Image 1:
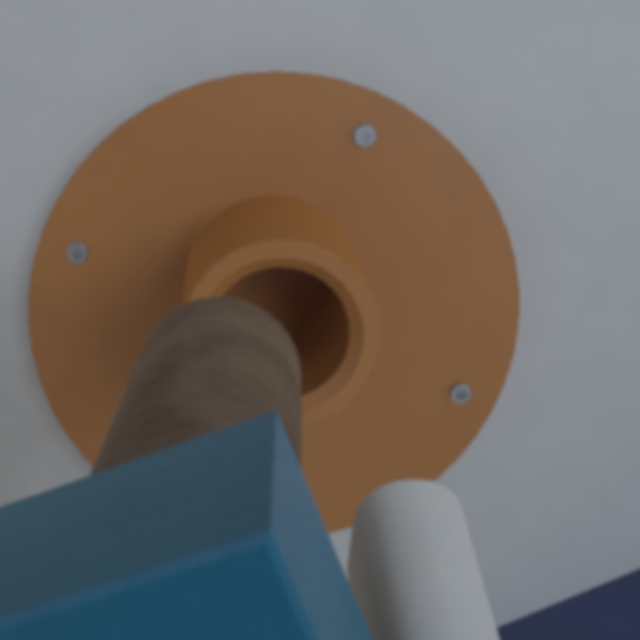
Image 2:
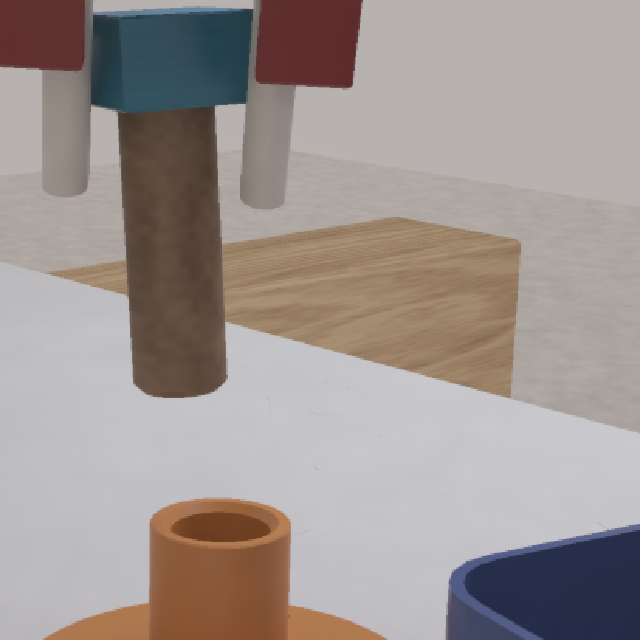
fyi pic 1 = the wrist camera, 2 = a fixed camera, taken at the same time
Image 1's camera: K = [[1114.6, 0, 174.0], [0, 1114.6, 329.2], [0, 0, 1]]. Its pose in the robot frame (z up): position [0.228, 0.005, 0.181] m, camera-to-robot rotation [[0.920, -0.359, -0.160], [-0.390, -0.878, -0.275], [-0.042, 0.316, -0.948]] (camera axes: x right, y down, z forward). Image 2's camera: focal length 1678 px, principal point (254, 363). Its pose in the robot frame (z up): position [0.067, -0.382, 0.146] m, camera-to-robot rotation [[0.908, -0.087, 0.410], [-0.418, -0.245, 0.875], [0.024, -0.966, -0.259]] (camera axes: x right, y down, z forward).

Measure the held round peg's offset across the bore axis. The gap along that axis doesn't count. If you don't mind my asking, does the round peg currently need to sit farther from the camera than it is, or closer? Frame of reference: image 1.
farther
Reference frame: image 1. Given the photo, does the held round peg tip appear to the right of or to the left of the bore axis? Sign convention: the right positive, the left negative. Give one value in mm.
-9.0
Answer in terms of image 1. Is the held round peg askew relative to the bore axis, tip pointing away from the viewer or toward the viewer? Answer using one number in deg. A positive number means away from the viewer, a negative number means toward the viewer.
1
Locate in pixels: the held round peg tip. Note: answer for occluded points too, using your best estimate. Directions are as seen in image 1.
(220, 369)
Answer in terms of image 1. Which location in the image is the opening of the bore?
(280, 338)
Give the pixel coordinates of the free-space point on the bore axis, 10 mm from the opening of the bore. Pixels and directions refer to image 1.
(283, 359)
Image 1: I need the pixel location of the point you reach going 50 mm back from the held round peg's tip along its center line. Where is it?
(184, 551)
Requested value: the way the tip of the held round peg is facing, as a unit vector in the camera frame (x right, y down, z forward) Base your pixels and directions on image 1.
[0.11, -0.30, 0.95]
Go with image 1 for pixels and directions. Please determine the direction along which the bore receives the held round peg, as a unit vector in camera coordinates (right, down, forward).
[0.04, -0.32, 0.95]
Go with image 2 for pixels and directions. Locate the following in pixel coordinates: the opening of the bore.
(220, 521)
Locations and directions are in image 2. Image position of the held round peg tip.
(180, 388)
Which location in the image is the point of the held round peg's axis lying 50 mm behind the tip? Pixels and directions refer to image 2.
(169, 168)
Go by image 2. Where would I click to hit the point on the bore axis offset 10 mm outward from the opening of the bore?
(221, 479)
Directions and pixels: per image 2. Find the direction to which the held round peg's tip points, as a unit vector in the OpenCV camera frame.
[0.04, 0.97, 0.24]
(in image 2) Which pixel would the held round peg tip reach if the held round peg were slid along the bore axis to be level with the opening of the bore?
(179, 512)
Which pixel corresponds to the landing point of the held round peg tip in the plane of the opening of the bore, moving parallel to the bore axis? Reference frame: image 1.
(220, 303)
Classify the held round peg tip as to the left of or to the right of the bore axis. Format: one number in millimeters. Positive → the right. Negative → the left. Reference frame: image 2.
-9.6
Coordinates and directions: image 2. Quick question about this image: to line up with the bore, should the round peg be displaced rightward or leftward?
It should be displaced rightward.
